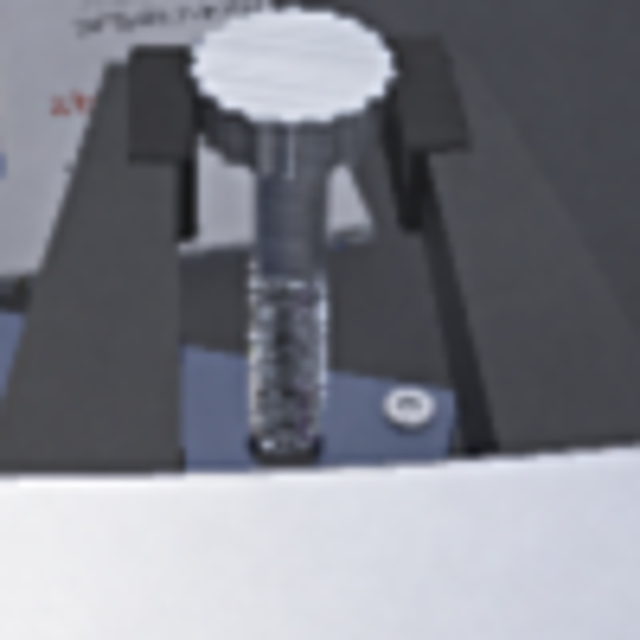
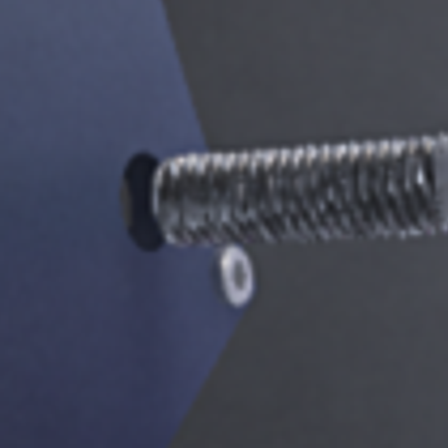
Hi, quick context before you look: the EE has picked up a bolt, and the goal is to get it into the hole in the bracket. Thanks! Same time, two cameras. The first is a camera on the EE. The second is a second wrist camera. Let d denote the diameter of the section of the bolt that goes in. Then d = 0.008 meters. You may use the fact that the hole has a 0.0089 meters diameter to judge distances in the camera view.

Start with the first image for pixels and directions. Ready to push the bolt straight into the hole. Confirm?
Yes. It's lined up and straight, so guide it straight in.
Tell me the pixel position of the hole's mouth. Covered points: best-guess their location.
(285, 444)
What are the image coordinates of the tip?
(285, 428)
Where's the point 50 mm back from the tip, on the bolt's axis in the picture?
(292, 66)
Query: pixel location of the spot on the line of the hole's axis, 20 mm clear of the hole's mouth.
(288, 318)
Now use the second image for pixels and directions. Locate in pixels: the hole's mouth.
(147, 202)
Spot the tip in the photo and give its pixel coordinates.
(173, 201)
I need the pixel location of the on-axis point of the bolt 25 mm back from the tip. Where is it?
(440, 184)
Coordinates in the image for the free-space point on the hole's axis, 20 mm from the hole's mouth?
(351, 190)
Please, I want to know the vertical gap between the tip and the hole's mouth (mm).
2.8 mm
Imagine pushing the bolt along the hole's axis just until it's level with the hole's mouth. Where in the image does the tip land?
(147, 203)
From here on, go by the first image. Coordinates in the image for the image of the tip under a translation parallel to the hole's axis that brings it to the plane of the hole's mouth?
(285, 444)
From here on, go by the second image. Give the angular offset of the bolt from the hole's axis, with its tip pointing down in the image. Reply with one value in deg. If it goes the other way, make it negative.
0.0
